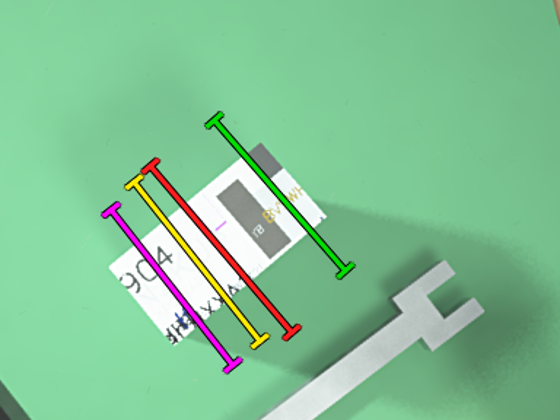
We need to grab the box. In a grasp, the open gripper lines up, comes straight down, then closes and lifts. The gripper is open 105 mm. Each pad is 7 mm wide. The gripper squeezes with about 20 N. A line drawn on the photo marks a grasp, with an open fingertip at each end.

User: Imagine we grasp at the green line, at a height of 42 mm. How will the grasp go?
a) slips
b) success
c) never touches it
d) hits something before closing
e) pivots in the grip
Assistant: b
